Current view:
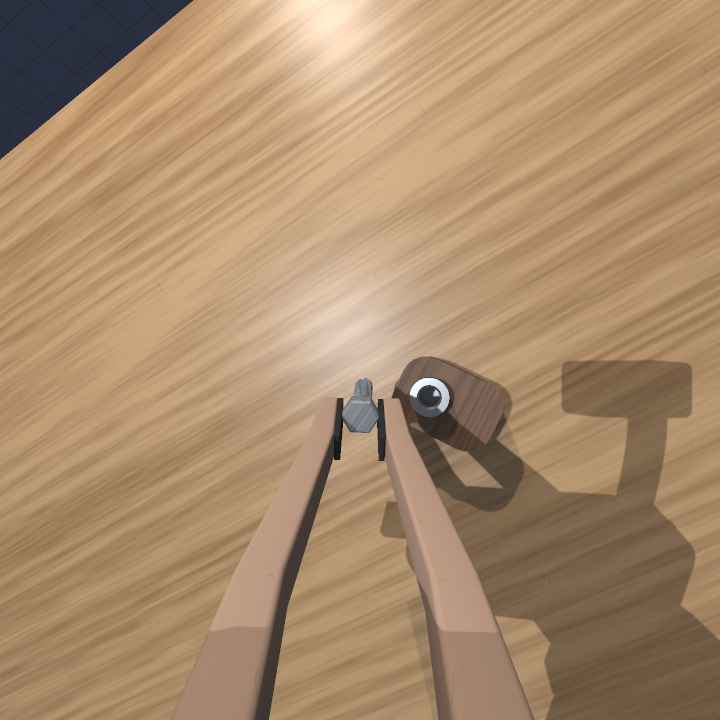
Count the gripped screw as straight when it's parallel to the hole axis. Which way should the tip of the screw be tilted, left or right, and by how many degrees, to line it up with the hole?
Right, 9 degrees
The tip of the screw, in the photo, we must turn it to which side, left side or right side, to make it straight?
right
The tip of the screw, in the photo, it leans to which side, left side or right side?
left
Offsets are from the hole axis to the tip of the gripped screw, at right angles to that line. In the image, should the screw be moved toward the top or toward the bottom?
Bottom
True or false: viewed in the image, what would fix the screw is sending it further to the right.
True
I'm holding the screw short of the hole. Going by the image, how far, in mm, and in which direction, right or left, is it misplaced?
28.3 mm, left
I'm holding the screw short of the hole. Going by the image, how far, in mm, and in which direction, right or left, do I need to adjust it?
28.3 mm, right
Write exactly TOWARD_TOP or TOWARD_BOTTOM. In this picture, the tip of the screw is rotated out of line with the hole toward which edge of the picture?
TOWARD_TOP
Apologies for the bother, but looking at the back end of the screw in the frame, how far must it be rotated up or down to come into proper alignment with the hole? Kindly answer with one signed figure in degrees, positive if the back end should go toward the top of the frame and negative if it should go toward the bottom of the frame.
+14°
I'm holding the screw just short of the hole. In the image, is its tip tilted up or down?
Up
